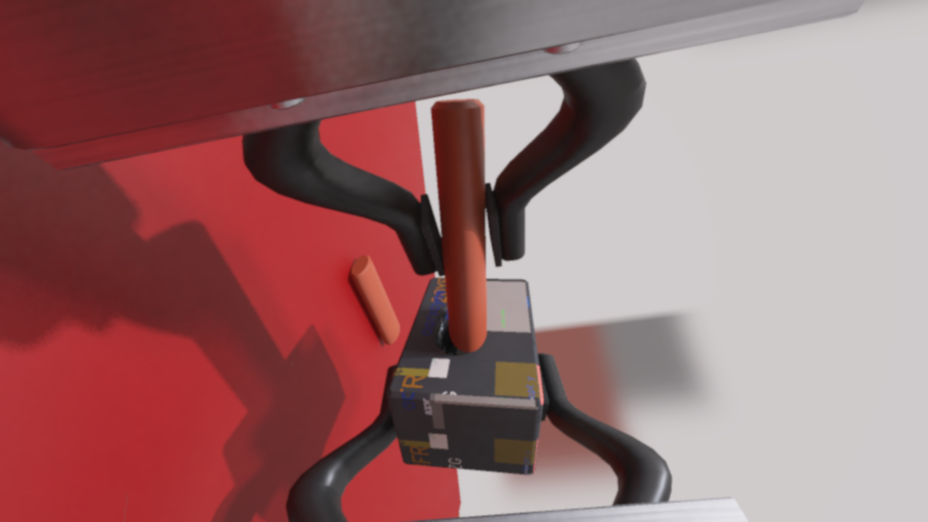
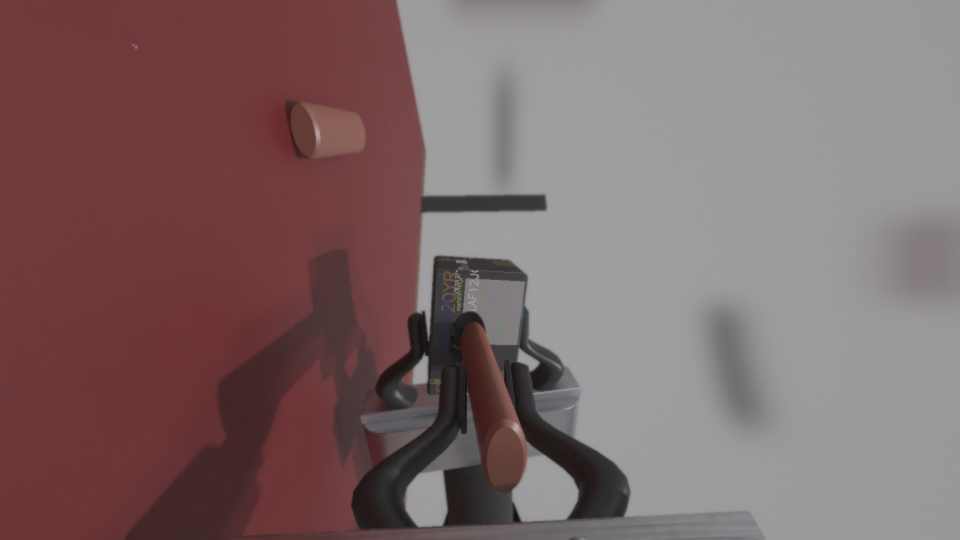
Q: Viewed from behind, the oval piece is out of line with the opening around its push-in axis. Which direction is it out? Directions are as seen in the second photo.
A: Counterclockwise

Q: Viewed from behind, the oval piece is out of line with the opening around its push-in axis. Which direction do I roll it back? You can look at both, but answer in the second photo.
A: Clockwise

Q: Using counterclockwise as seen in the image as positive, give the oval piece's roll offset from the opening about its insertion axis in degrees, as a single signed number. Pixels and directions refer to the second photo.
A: 8

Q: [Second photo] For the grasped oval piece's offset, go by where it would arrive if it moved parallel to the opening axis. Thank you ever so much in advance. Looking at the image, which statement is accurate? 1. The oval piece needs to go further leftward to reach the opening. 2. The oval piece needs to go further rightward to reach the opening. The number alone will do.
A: 1

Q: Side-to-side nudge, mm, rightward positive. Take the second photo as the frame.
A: -2 mm

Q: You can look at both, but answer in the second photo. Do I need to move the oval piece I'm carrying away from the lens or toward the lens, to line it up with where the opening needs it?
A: I need to move it toward the lens.

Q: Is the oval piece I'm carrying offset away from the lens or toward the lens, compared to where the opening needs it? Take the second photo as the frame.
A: It's offset away from the lens.
